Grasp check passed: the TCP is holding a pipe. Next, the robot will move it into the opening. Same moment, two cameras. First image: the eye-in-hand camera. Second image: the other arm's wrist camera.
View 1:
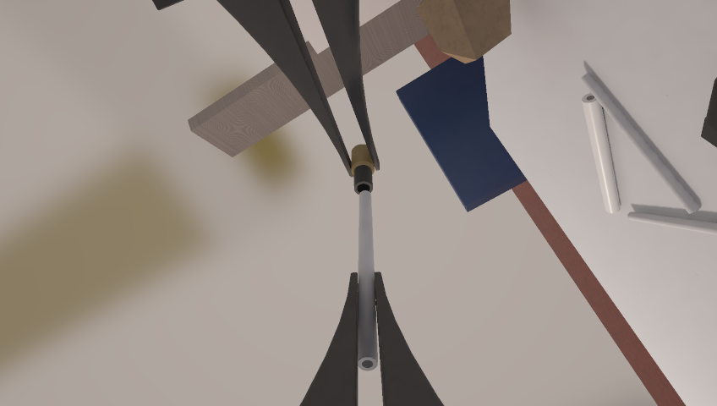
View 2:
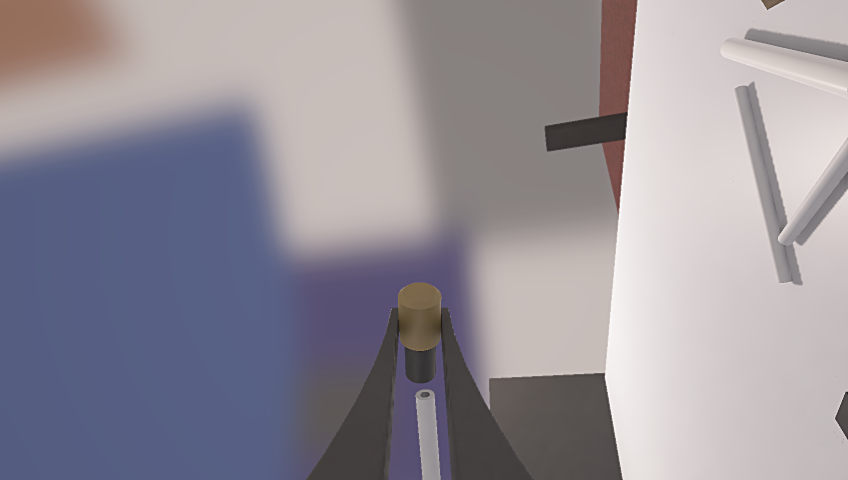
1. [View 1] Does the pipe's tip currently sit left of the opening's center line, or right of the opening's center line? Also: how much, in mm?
0.8 mm right

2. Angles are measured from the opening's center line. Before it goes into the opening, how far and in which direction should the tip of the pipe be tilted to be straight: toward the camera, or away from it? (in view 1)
14.6° toward the camera

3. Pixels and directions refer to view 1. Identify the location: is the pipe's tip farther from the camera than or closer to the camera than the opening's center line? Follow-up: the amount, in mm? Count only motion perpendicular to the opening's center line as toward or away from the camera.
2.4 mm closer
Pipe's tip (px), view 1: (365, 195)
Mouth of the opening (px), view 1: (363, 188)
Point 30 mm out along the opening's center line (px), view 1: (365, 229)
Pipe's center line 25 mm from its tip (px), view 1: (365, 221)
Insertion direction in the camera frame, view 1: [-0.01, -0.69, 0.72]
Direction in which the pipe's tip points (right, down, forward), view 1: [0.01, -0.49, 0.87]
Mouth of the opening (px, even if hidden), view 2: (420, 372)
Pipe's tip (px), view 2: (425, 394)
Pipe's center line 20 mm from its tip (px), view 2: (428, 444)
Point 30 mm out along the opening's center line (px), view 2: (421, 431)
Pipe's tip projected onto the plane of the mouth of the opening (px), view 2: (424, 376)
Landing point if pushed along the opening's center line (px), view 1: (364, 185)

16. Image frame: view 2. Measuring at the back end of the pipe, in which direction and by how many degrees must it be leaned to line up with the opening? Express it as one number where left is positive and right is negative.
+3.4°

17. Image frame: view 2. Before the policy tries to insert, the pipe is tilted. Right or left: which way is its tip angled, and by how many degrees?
Left, 3.4 degrees
